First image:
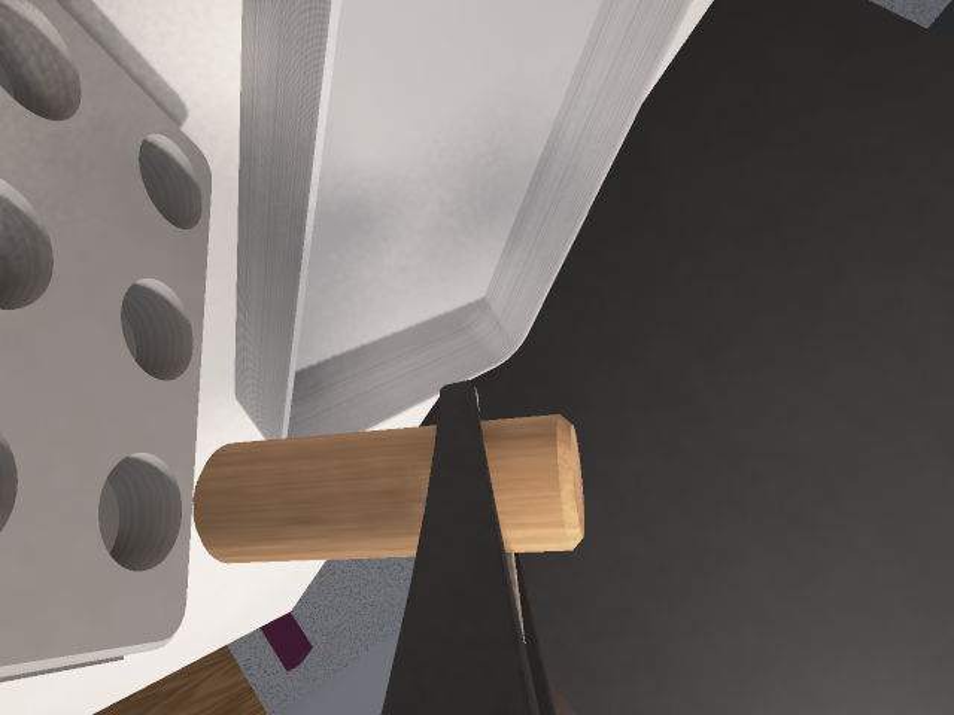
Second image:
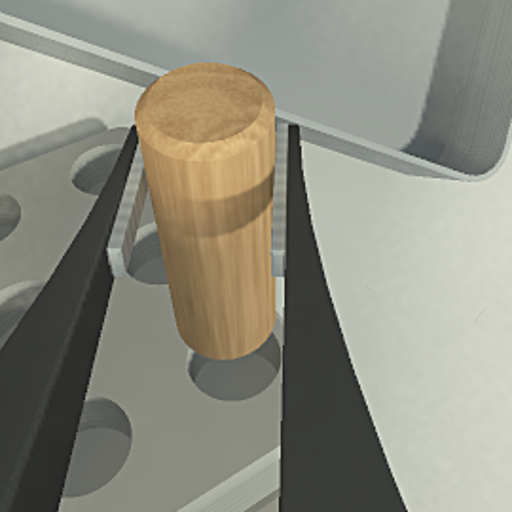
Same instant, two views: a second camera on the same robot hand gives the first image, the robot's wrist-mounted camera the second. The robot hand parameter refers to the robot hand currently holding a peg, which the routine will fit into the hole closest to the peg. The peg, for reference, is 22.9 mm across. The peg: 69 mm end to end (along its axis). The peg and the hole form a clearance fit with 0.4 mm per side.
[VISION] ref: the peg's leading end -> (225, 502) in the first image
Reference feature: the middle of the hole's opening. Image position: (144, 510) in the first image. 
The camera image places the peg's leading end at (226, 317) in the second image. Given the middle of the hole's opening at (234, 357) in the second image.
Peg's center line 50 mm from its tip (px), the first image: (472, 486)
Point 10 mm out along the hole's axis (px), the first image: (188, 504)
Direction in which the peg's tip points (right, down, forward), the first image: [-0.97, 0.11, 0.22]
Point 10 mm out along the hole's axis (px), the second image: (232, 334)
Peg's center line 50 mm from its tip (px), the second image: (212, 175)
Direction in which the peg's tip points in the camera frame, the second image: [-0.01, 0.69, 0.72]
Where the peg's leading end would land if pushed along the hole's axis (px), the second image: (230, 363)
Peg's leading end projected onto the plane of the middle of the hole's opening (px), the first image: (138, 514)
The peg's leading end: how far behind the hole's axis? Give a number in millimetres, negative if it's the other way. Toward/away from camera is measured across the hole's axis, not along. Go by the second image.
-1.6
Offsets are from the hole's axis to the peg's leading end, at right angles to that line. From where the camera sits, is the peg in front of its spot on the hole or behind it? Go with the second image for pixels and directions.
in front
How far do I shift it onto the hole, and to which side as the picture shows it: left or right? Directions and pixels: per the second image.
1.0 mm to the right
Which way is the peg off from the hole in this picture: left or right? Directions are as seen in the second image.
left
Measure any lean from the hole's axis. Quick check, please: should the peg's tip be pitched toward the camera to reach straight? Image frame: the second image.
Yes
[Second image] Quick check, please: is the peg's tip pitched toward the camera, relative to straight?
No
